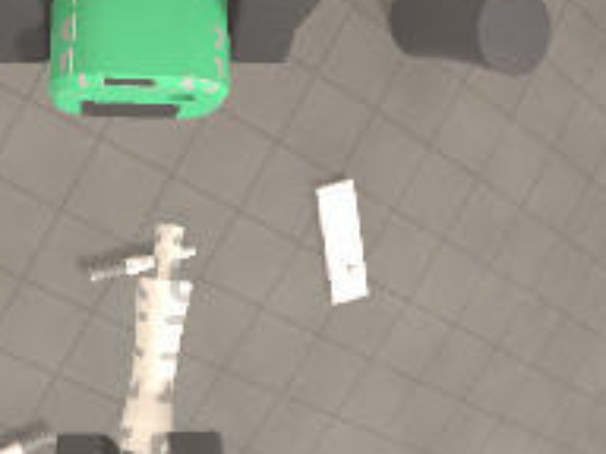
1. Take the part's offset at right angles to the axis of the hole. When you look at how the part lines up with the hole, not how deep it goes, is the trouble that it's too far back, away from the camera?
Yes

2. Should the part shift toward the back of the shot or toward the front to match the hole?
Toward the front

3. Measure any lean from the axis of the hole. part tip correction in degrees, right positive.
-6

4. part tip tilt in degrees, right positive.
6

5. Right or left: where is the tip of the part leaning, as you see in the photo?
right

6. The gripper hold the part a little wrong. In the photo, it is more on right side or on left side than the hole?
Left side

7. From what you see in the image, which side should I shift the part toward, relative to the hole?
The right

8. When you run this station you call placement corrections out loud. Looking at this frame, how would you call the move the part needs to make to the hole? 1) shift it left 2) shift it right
2
